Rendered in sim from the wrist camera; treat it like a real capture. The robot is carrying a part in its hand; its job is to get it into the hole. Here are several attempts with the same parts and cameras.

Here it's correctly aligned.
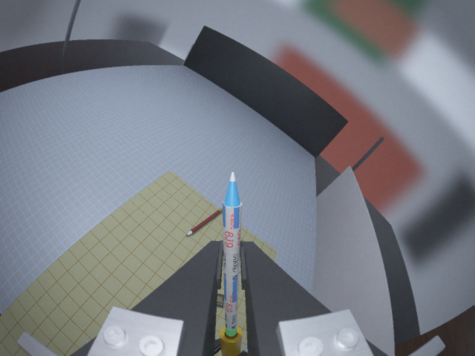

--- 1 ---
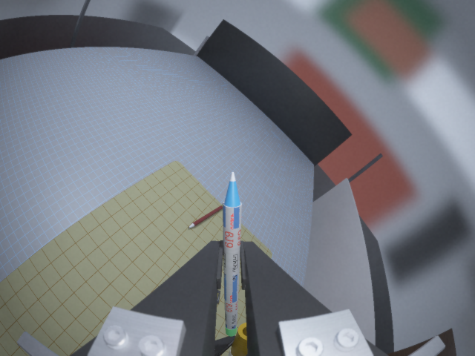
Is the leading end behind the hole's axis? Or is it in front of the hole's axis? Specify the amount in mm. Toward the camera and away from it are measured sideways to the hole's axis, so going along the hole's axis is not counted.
6 mm in front
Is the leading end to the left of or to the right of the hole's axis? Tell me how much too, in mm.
12 mm left

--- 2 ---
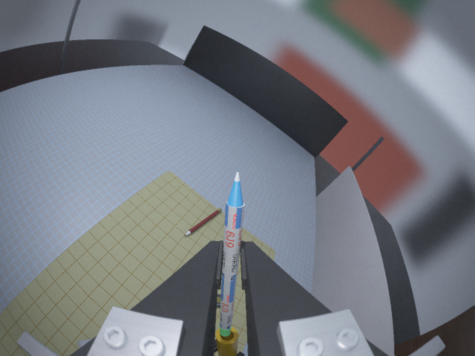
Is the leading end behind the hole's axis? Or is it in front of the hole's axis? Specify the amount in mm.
1 mm behind
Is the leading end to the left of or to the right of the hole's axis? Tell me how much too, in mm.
1 mm left

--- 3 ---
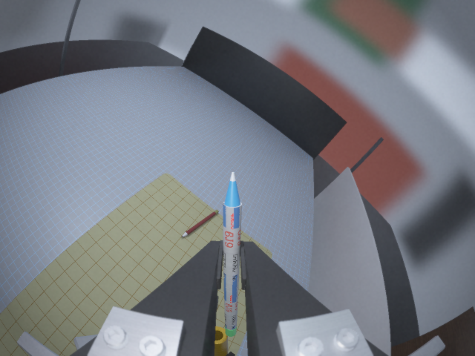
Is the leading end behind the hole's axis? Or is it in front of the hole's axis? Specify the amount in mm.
2 mm in front
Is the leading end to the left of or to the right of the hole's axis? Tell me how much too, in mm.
10 mm right

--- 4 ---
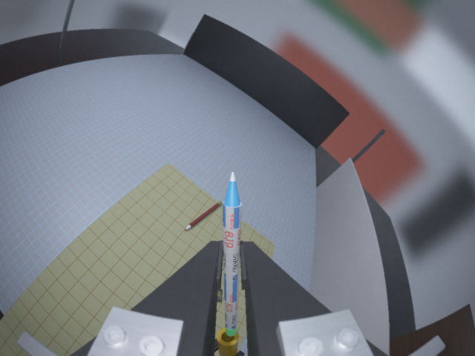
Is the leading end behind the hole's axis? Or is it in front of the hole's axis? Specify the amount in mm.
1 mm behind
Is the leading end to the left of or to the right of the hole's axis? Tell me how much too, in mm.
2 mm right

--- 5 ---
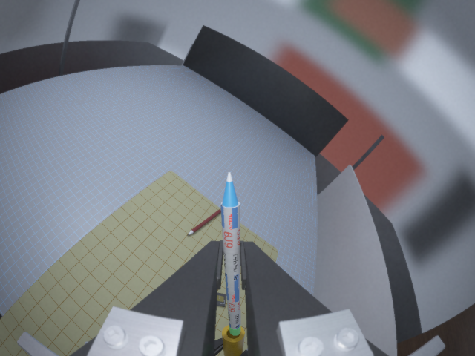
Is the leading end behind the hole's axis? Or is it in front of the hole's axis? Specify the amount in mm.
1 mm behind
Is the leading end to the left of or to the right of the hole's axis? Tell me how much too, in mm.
1 mm right

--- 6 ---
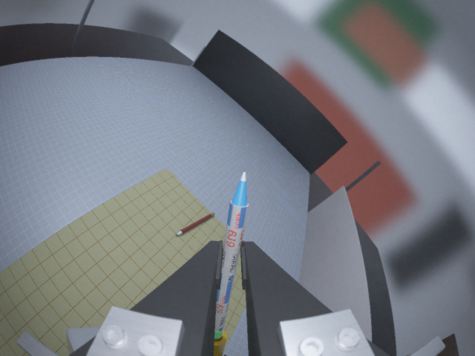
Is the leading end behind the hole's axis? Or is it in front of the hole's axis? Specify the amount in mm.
0 mm
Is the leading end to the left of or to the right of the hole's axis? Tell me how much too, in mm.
0 mm

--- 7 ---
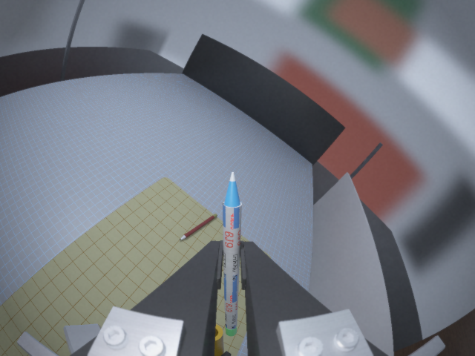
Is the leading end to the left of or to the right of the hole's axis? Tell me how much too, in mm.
14 mm right
